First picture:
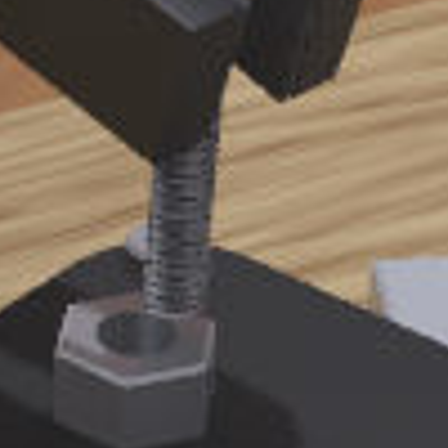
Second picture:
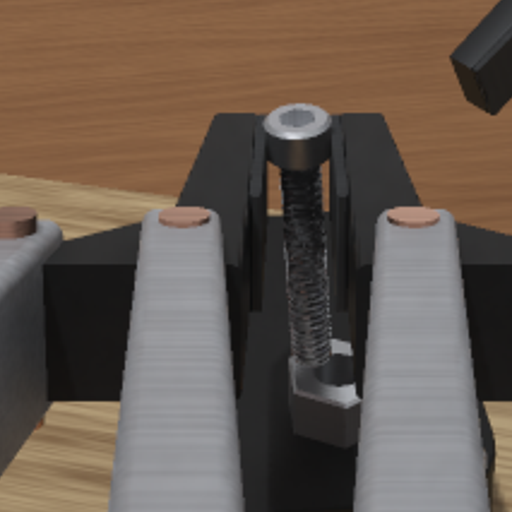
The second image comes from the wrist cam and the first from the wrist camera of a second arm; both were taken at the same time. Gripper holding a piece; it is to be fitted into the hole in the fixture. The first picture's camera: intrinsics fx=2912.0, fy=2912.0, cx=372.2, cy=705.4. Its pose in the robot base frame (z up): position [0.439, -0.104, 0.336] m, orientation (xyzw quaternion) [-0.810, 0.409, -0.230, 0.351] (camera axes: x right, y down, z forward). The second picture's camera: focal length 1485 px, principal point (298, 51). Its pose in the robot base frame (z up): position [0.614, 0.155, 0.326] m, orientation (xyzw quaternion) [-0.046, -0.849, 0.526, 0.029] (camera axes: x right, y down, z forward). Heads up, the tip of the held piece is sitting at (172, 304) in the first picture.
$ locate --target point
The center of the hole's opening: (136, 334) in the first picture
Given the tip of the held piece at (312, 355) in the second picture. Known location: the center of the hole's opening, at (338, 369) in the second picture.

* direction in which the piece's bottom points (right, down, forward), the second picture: [0.05, 0.89, 0.45]
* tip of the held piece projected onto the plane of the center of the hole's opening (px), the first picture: (171, 322)
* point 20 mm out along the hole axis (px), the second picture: (340, 233)
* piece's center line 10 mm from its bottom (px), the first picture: (182, 189)

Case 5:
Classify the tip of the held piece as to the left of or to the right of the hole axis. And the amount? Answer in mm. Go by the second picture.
left, 3 mm

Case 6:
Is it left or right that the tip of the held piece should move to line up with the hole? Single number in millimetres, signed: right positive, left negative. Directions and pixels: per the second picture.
3
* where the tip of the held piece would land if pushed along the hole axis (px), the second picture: (311, 366)

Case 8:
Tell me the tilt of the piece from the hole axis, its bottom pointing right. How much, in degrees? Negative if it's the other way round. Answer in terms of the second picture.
3

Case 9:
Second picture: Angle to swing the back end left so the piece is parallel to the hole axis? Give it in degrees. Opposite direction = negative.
-3
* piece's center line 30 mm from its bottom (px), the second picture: (298, 145)
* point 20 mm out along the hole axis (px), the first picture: (145, 104)

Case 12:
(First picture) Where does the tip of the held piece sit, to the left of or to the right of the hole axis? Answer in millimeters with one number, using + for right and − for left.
3

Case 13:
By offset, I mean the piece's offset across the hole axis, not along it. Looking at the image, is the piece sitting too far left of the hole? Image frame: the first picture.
No
